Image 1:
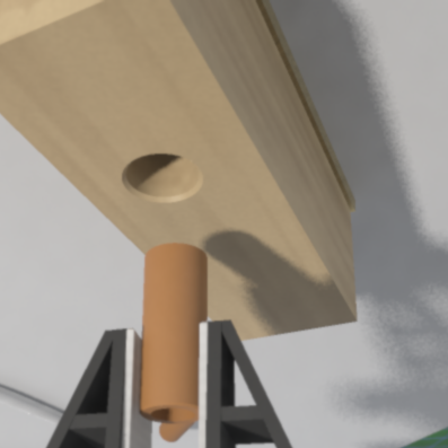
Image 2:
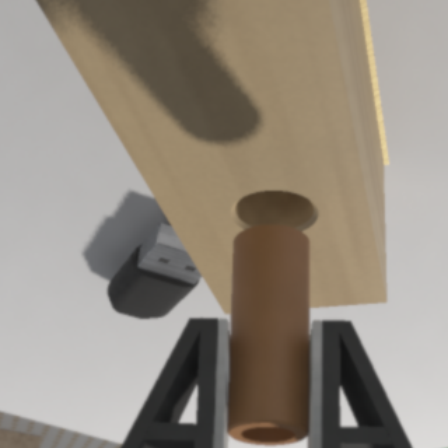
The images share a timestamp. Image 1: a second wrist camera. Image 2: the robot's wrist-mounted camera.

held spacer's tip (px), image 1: (176, 259)
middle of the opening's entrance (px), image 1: (162, 179)
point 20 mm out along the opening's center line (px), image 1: (158, 318)
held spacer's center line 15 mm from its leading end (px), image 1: (173, 361)
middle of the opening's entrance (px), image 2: (274, 214)
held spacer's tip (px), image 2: (271, 244)
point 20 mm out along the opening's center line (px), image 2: (271, 367)
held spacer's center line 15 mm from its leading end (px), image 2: (269, 369)
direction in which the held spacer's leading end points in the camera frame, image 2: [0.02, -0.95, 0.31]
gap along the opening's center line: 0.0080 m
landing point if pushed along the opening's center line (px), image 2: (272, 182)
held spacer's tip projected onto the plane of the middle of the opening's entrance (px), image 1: (177, 208)

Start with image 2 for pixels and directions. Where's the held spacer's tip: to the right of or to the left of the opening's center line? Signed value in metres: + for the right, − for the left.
-0.0003

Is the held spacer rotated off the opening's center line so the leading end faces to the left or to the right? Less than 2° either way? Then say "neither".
neither

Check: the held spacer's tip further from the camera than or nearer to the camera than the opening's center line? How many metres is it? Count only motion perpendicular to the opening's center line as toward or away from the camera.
0.0070 m nearer
